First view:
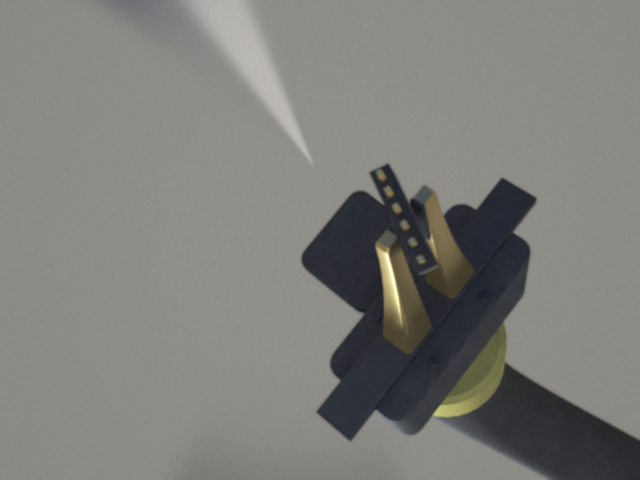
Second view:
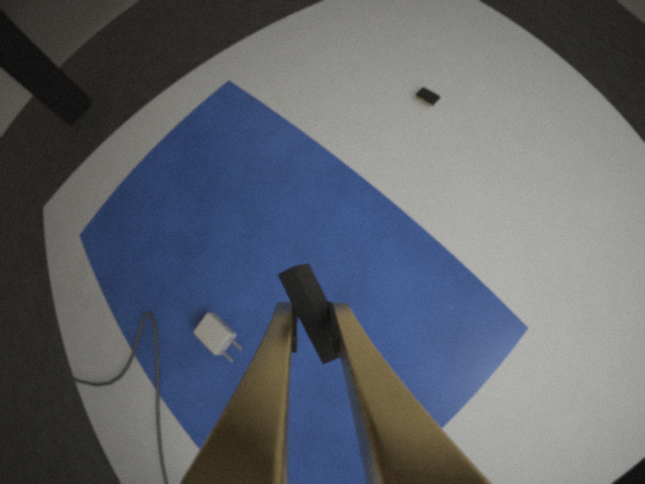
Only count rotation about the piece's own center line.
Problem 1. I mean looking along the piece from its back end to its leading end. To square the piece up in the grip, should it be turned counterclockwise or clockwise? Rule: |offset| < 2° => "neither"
Clockwise

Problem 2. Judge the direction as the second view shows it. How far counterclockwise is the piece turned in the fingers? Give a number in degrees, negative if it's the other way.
28

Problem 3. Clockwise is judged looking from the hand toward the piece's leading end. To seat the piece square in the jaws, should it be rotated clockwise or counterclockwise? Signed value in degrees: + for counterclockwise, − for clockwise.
-28
